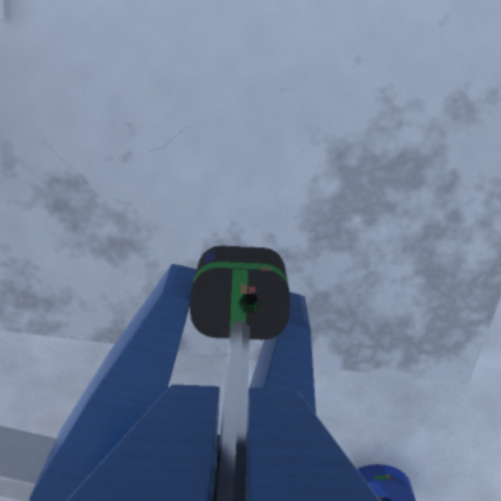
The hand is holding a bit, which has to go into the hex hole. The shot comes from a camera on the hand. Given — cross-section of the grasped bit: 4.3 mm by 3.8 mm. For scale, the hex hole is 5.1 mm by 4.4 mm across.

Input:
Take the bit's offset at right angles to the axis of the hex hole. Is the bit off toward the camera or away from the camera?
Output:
away from the camera
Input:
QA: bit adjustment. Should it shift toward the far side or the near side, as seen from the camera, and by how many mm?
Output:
Near side, 1.1 mm
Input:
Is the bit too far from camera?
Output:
Yes
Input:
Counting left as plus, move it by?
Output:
-2.1 mm
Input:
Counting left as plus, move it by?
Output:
-2.1 mm
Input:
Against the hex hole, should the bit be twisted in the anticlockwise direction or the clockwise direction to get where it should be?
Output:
clockwise
